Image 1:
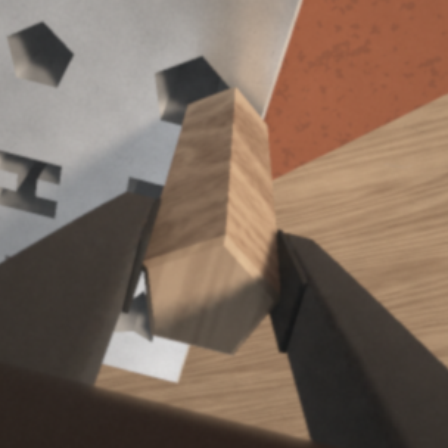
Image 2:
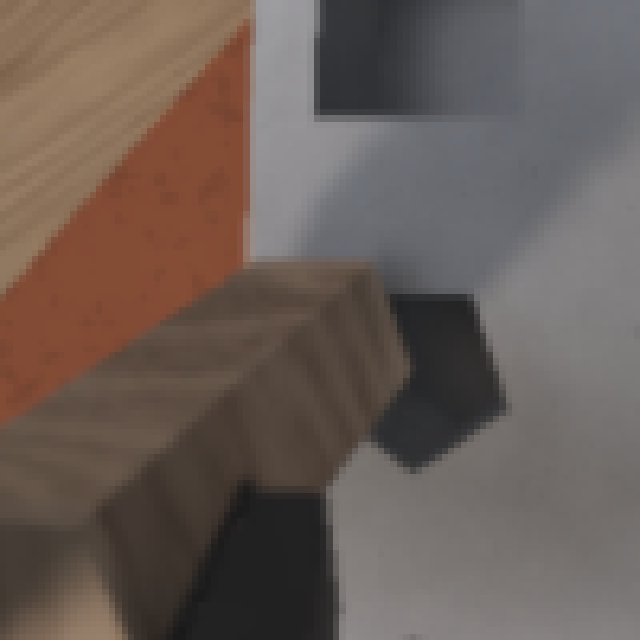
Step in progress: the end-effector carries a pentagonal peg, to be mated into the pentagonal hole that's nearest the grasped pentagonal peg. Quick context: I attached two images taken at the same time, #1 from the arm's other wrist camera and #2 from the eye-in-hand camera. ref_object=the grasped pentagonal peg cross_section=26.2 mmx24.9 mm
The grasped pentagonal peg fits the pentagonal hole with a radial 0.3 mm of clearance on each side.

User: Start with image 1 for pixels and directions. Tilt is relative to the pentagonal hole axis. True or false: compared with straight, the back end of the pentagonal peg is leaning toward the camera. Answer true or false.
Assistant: true

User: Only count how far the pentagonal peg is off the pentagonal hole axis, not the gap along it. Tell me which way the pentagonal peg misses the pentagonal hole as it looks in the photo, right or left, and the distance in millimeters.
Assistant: Right, 12 millimeters

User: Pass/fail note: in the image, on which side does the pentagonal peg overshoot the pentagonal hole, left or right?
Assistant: Right

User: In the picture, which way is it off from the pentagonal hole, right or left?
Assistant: right

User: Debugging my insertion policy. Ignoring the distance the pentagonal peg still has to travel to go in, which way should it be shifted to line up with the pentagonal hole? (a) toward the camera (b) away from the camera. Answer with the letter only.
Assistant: a

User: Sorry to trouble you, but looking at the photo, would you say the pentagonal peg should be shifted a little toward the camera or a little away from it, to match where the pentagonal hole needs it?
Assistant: toward
